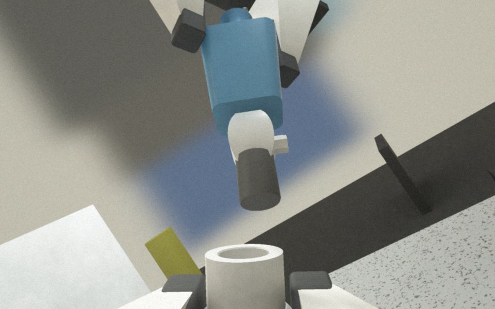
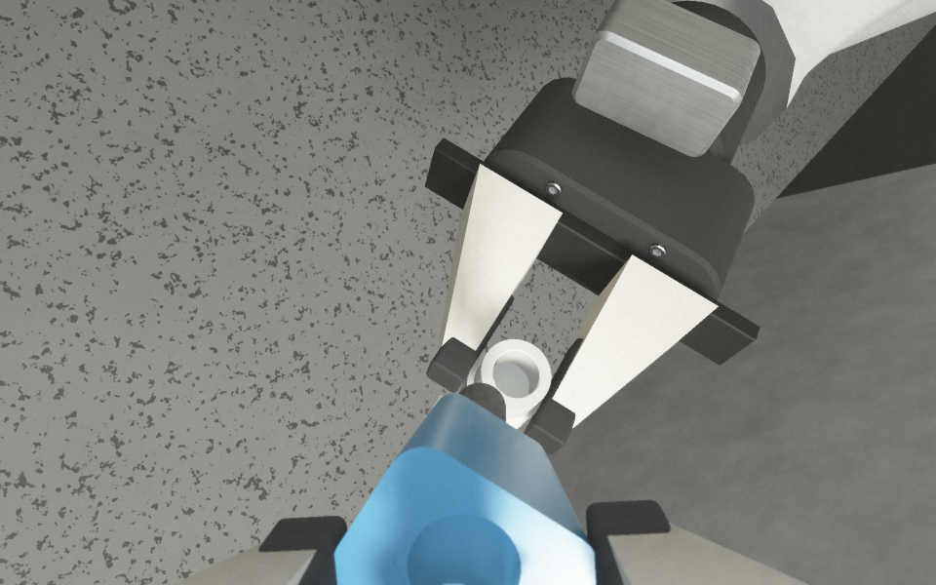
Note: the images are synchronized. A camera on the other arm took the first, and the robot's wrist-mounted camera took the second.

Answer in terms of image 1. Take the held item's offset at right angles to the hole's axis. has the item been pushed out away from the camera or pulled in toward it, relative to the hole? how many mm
pushed out away from the camera, 14.1 mm

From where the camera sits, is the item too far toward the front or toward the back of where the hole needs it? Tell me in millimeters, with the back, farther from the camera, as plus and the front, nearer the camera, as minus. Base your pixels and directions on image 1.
+14.1 mm

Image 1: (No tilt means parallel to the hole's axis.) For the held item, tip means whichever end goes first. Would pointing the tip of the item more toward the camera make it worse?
Yes

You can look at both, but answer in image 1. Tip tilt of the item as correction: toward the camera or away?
As correction, the tip should be tilted 31° away from the camera.

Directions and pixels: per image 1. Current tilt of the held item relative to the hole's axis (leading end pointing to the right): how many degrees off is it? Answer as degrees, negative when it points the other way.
4

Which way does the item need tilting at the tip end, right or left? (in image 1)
Left
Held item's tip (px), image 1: [260, 202]
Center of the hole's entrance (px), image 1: [244, 252]
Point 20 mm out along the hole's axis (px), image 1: [240, 161]
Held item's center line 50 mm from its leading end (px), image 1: [242, 72]
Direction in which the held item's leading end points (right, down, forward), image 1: [0.10, 0.82, -0.56]
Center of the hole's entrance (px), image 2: [516, 373]
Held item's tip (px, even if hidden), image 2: [480, 407]
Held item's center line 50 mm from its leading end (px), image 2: [469, 513]
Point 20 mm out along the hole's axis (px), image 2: [536, 348]
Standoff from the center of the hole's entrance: 9.7 mm
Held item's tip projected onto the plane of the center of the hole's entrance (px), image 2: [473, 416]
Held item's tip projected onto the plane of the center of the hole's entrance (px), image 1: [262, 239]
